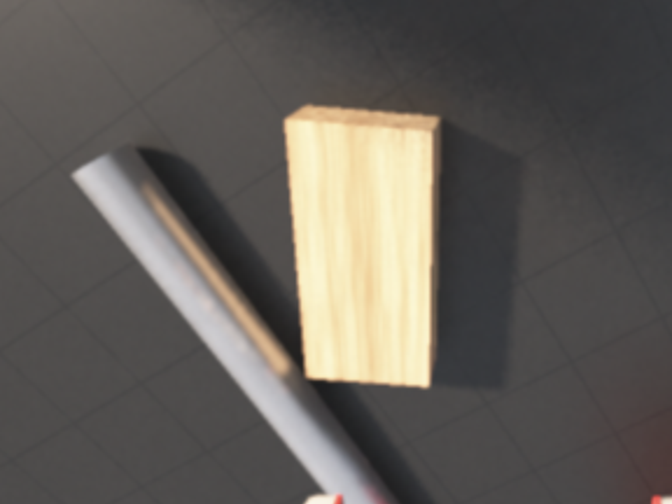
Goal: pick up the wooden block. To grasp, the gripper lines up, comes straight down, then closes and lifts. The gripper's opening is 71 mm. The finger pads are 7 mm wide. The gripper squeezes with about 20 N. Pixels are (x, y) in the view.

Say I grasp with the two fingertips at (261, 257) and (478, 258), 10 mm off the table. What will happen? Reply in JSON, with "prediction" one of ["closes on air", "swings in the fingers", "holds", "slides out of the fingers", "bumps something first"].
{"prediction": "holds"}
